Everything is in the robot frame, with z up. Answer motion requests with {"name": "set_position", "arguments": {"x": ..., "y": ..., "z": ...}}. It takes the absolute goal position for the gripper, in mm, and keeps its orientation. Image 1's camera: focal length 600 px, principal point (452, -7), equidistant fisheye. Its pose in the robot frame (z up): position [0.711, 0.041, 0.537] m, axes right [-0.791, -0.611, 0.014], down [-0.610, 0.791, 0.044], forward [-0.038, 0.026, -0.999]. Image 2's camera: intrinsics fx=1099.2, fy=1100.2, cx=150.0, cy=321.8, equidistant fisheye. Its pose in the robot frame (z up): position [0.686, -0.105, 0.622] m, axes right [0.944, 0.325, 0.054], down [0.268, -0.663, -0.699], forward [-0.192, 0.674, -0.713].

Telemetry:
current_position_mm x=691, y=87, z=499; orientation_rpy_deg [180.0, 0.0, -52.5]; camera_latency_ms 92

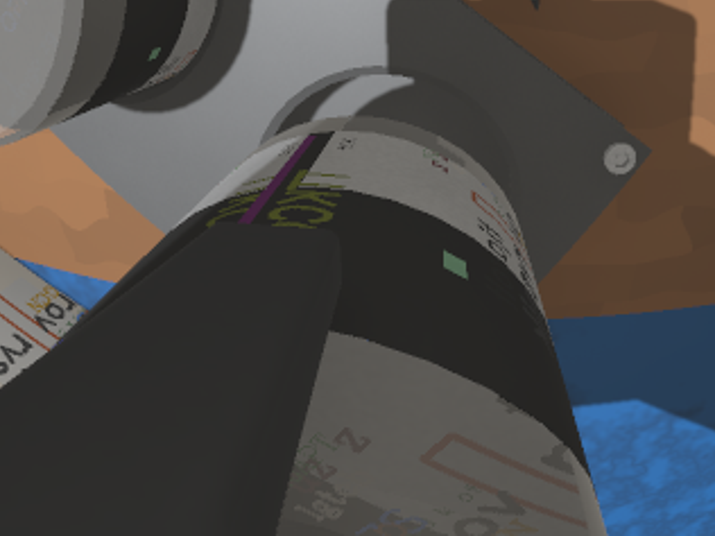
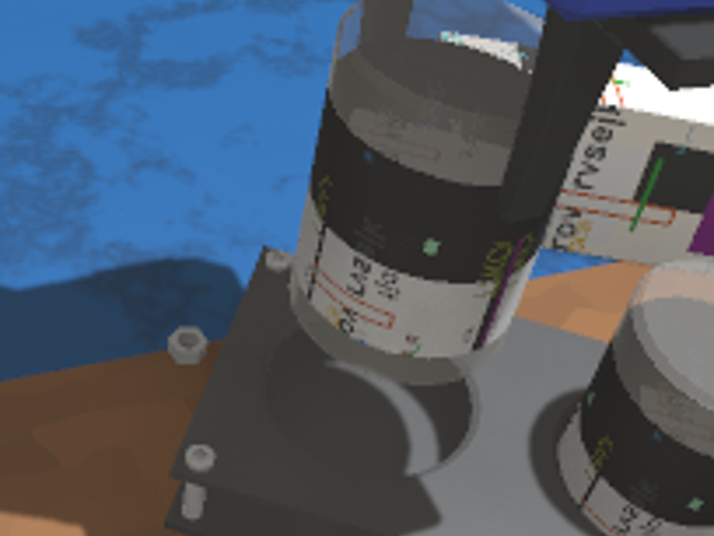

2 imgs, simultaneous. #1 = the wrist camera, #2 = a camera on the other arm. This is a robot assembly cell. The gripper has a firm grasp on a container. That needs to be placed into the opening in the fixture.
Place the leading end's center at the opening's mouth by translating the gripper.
{"name": "set_position", "arguments": {"x": 690, "y": 87, "z": 470}}
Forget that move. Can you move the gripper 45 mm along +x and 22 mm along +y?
{"name": "set_position", "arguments": {"x": 736, "y": 109, "z": 499}}
